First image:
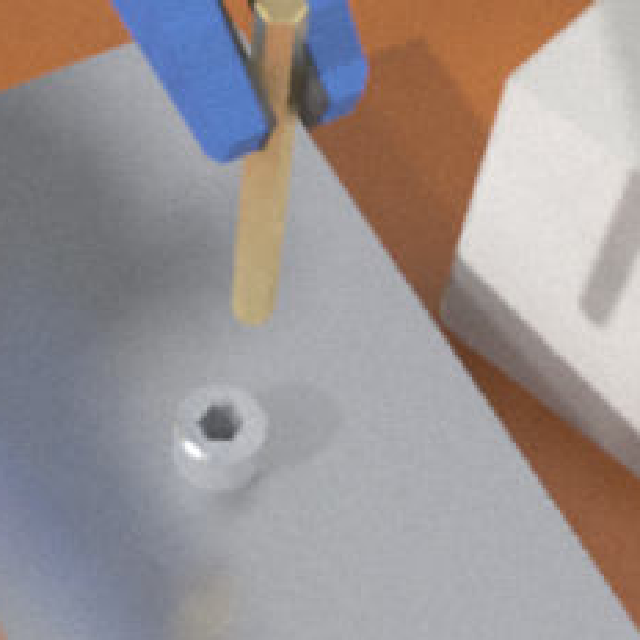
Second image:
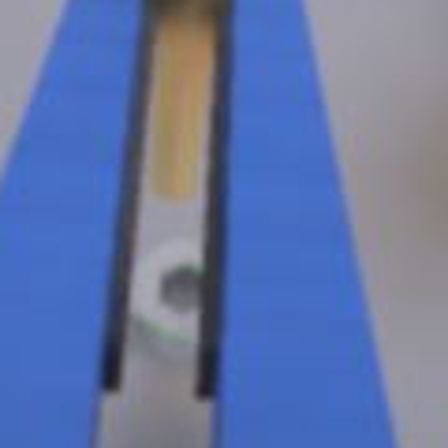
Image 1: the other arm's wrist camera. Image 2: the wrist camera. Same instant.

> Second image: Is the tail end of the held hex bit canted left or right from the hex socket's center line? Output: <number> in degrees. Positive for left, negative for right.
-1
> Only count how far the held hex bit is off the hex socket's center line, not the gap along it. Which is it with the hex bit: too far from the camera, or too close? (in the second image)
Too far from the camera, 1.6 mm.
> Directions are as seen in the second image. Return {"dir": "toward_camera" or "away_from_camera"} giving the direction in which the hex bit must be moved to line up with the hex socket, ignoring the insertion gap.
{"dir": "toward_camera"}
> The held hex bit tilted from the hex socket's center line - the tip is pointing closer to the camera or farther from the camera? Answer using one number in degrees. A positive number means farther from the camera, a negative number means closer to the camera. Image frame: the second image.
0
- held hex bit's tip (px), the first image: [253, 310]
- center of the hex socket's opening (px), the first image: [221, 420]
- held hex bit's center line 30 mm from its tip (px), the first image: [280, 20]
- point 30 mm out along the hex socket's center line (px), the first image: [246, 191]
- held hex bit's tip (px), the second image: [174, 182]
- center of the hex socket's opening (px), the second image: [184, 287]
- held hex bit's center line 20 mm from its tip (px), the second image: [184, 45]
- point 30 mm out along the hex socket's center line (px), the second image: [189, 122]
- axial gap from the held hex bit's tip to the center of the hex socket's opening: 17.2 mm
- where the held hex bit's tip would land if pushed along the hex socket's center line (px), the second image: [172, 268]
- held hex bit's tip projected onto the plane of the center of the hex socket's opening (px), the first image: [237, 429]
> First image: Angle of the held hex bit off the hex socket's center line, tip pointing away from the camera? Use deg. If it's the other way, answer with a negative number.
1
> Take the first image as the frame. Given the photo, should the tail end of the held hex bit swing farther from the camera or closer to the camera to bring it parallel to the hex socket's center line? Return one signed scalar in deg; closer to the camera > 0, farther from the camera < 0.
-1
